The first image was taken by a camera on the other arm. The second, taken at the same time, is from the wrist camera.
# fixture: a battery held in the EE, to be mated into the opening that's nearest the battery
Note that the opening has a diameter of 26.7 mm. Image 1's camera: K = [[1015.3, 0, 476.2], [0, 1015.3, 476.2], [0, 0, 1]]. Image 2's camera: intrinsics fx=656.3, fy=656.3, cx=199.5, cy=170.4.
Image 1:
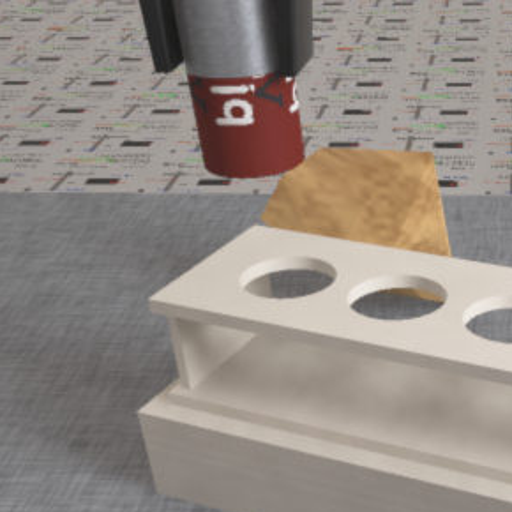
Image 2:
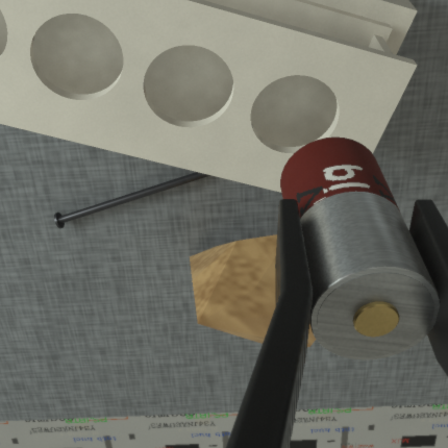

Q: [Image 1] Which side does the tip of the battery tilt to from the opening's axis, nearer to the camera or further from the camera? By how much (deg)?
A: 1° nearer
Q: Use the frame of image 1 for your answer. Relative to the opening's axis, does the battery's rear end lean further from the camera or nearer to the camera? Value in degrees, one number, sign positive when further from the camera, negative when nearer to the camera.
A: +1
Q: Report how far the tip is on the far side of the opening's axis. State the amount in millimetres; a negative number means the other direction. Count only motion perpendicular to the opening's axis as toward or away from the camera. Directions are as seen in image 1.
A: +4
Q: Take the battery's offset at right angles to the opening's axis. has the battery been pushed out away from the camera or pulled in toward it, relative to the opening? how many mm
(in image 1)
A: pushed out away from the camera, 4 mm
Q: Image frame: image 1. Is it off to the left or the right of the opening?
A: left
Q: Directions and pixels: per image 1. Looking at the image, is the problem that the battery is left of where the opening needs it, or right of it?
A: It's left of it.
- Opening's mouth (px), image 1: (288, 276)
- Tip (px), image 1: (255, 161)
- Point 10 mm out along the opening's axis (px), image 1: (284, 242)
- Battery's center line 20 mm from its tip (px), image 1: (242, 82)
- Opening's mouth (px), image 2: (294, 115)
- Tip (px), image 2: (329, 178)
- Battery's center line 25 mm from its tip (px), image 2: (349, 238)
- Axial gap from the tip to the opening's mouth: 31 mm
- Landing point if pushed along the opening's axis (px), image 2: (312, 122)
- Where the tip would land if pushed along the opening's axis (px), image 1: (270, 272)
